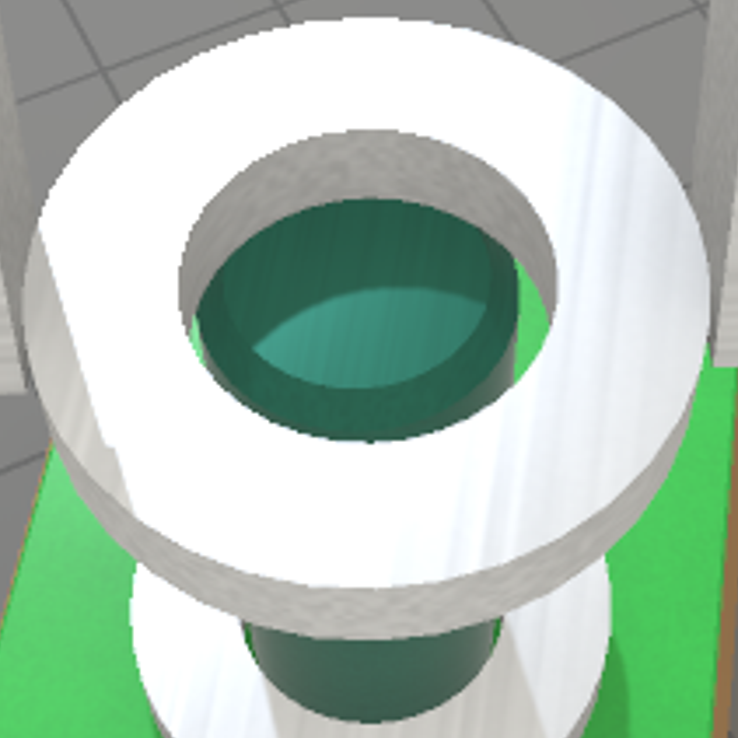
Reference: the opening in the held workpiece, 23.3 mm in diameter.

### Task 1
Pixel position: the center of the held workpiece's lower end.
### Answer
(370, 343)

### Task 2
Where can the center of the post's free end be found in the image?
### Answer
(357, 274)

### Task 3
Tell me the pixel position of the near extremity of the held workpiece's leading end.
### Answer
(383, 641)

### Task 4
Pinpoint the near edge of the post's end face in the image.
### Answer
(361, 388)

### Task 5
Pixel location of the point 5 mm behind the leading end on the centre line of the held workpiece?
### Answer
(368, 299)

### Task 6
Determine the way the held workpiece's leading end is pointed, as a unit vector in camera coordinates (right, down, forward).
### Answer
[-0.02, 0.51, 0.86]

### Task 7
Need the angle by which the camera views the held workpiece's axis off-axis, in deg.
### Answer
32.8

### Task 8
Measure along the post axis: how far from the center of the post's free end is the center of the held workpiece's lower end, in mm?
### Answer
0.1 mm

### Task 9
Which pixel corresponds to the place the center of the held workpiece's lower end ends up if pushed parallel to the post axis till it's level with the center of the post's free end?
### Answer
(370, 344)

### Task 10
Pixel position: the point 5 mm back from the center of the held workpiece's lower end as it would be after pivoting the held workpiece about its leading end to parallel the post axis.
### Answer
(368, 299)

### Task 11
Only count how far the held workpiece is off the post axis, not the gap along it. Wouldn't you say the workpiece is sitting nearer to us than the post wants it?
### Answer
Yes

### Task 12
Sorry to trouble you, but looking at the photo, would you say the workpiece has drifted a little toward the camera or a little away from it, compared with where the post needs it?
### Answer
toward
